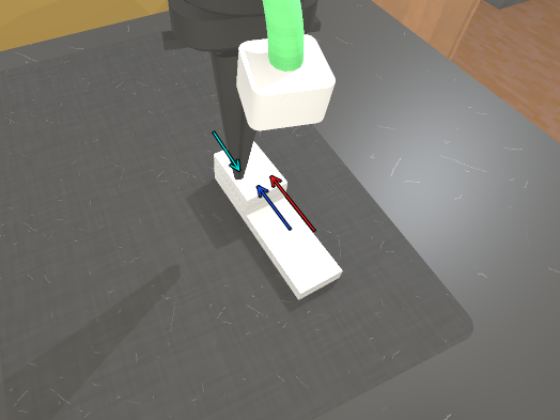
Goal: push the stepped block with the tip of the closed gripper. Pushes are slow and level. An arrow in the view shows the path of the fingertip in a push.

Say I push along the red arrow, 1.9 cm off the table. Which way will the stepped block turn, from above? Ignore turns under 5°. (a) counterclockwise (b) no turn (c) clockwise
a
